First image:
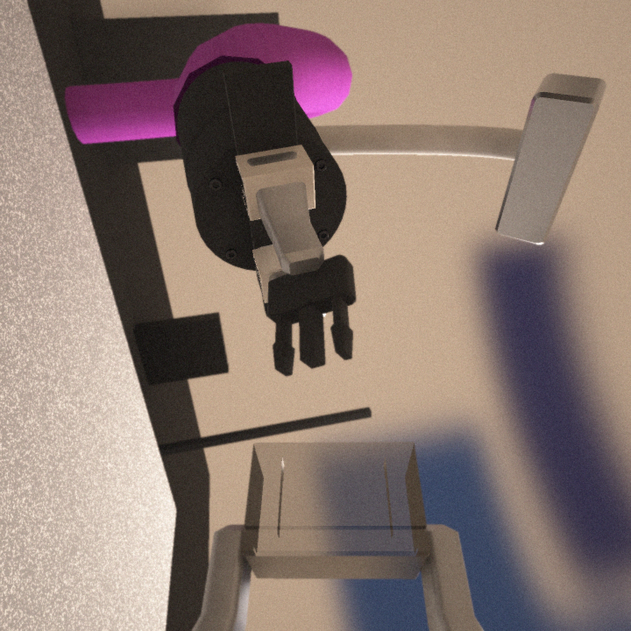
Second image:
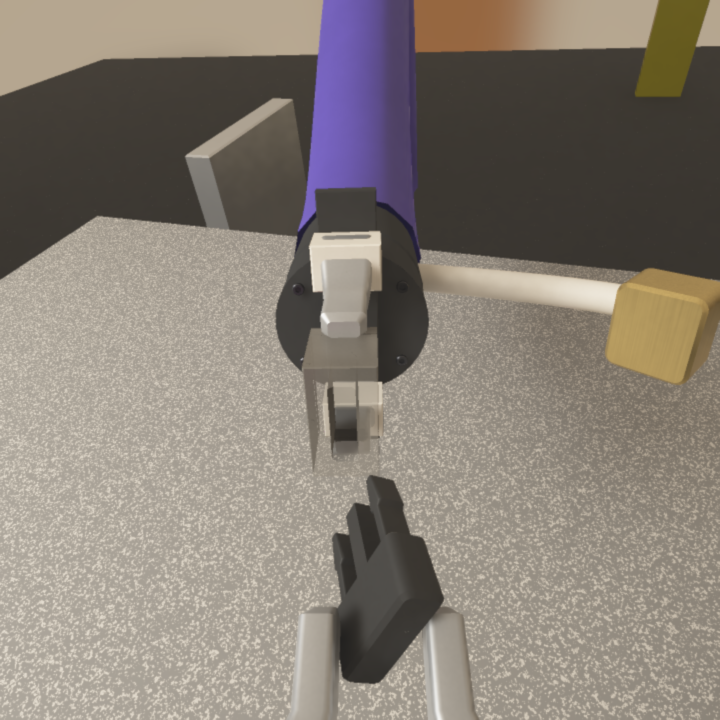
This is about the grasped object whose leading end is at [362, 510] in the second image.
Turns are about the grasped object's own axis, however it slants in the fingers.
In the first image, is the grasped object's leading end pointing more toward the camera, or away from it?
Toward

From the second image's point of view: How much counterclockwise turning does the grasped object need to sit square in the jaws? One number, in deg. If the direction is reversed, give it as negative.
27.1

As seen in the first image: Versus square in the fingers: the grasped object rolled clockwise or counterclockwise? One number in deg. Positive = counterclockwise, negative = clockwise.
27.1

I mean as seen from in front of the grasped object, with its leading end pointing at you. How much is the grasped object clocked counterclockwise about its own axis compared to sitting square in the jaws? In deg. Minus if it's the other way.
27.1

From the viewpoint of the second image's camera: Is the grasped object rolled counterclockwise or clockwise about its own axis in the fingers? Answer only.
Clockwise
